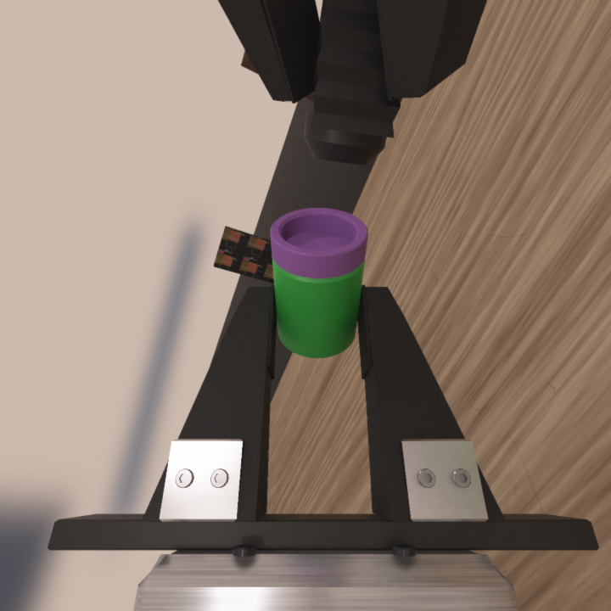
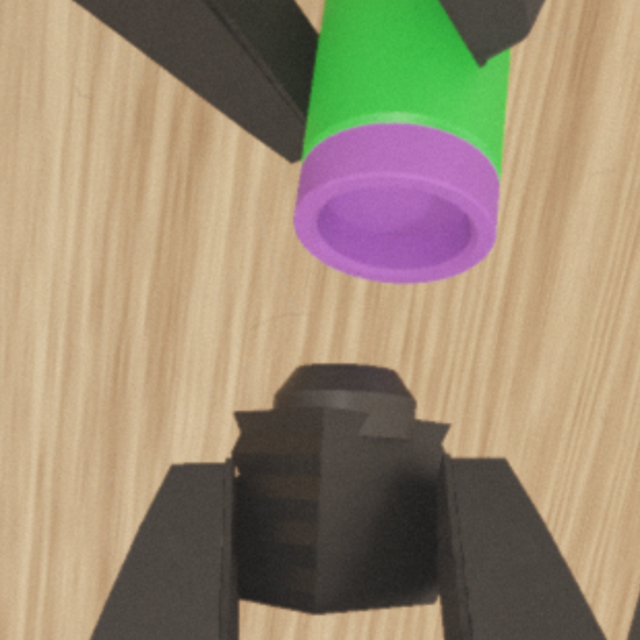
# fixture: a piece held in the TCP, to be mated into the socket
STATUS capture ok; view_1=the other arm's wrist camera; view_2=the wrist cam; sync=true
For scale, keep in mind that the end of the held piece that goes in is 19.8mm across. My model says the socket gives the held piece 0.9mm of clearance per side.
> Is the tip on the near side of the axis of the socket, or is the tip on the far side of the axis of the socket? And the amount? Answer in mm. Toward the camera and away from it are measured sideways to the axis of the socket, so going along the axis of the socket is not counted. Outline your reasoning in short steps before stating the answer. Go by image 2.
Image 2: tip at (346, 370), socket at (393, 236)
Image 1: tip at (341, 159), socket at (318, 228)
Let g be the gap along the axis, d the offset away from image 2's camera, and s the offset to the right in image 2
s ≈ -4.3 mm
In image 2 it looks 18.3 mm out along the axis: 0.86 g + 0.51 d + 0.01 s = 18.3
In image 1 it looks 5.2 mm across the axis (right is positive): 0.69 d - 0.73 s = 5.2
Solving: g = 19.6 mm, d = 3.0 mm
Final answer: 3.0 mm to the far side
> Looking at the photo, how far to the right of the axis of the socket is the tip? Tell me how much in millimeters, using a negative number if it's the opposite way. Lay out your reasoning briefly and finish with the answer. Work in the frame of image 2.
Tip at (346, 370), socket at (393, 236)
Gap along the axis ≈ 19.5 mm
Pushed straight in, it lands at (361, 244)
Its miss has a component of 30.4 px left
Scale that way ≈ 7.07 px/mm
Offset = 30.4 / 7.07 = 4.3 mm
Final answer: -4.3
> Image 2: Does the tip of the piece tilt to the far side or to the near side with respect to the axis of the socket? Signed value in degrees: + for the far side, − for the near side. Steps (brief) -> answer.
If it were straight, the piece would be seen about 68° from end-on
It's seen about 82° from end-on
Its back end leans 82 - 68 = 14° to the far side, so its tip points to the near side
Final answer: -14
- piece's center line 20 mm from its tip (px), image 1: (356, 63)
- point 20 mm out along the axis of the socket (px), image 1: (320, 156)
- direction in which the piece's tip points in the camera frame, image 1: [-0.12, 0.88, 0.47]
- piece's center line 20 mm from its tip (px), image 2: (339, 515)
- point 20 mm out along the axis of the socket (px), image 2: (378, 369)
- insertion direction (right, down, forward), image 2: [0.12, -0.97, 0.23]
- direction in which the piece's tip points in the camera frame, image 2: [0.04, -1.00, -0.01]
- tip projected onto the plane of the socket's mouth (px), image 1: (337, 230)
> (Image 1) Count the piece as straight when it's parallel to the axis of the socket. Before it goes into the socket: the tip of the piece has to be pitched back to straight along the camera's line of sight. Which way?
Away from the lens
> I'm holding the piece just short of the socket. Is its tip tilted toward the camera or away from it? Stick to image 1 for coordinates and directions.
Toward the camera.
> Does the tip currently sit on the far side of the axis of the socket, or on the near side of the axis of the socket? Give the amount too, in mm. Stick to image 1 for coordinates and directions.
0.6 mm to the near side
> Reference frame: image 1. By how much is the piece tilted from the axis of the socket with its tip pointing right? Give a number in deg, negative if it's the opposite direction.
-6
